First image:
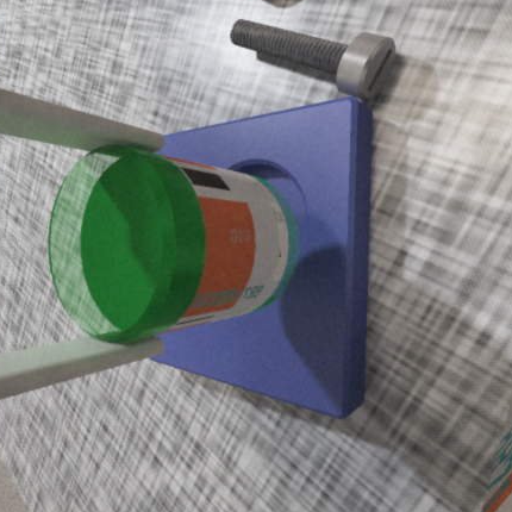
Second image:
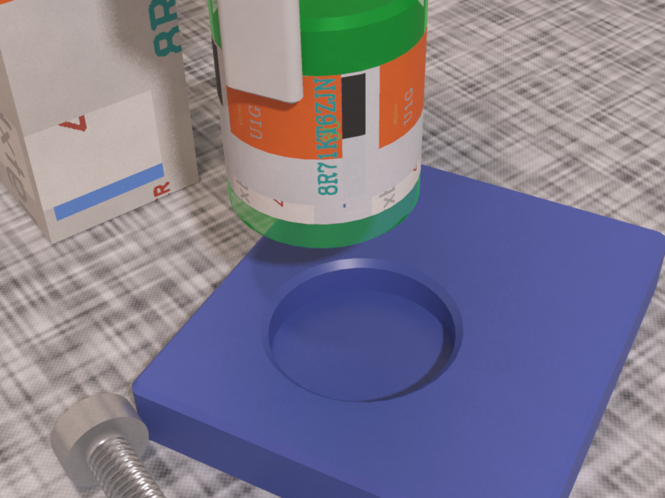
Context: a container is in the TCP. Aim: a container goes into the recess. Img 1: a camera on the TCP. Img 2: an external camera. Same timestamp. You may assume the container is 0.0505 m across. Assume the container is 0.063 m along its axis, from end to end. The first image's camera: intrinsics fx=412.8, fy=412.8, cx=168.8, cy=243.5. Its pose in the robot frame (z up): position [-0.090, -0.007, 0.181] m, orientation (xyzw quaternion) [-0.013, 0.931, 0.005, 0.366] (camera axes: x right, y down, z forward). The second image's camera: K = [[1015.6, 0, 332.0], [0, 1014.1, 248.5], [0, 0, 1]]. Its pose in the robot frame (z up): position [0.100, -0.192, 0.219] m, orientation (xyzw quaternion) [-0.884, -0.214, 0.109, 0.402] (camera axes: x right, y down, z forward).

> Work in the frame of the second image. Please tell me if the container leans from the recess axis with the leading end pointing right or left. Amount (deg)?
0°
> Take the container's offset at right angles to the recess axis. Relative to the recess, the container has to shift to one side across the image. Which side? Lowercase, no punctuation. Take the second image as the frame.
right
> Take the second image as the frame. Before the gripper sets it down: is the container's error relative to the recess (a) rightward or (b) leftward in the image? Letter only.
b
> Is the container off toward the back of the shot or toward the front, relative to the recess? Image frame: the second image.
Toward the back
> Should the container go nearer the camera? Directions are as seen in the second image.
Yes
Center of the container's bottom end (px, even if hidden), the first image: (236, 243)
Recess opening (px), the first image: (249, 220)
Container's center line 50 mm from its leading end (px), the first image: (135, 243)
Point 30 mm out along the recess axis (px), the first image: (208, 217)
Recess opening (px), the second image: (361, 324)
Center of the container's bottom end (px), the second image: (324, 191)
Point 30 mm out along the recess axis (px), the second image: (361, 242)
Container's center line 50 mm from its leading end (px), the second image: (318, 21)
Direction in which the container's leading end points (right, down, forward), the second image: [0.02, 0.76, 0.65]
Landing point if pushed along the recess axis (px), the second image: (327, 285)
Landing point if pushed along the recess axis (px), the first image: (281, 243)
